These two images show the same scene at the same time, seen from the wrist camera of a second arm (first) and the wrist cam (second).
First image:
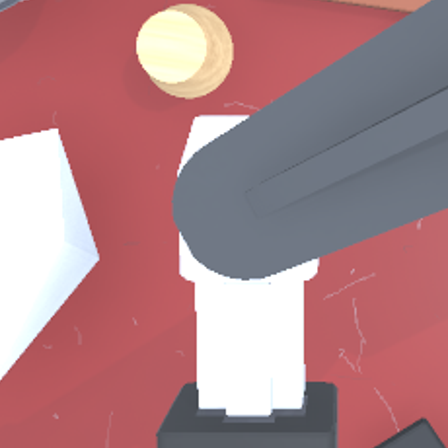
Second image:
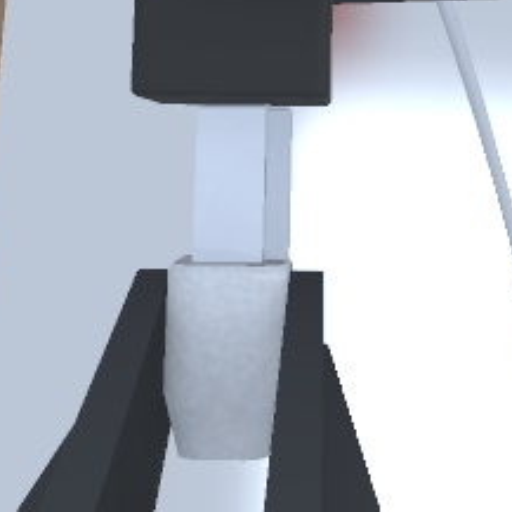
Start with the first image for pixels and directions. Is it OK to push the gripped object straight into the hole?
Yes. It's lined up and straight, so guide it straight in.
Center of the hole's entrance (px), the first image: [253, 405]
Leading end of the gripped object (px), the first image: [253, 400]
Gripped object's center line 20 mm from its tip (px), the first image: [250, 229]
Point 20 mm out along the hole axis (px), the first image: [250, 234]
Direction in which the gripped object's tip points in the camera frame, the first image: [0.00, 0.99, 0.16]
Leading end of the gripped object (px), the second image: [237, 107]
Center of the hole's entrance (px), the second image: [237, 101]
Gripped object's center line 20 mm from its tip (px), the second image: [231, 311]
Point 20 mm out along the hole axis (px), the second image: [231, 305]
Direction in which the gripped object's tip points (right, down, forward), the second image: [0.01, -0.99, 0.17]
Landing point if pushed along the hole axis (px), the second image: [237, 101]
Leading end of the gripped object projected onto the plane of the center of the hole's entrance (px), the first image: [253, 405]

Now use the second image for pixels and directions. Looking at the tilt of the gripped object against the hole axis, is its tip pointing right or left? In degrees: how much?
0°
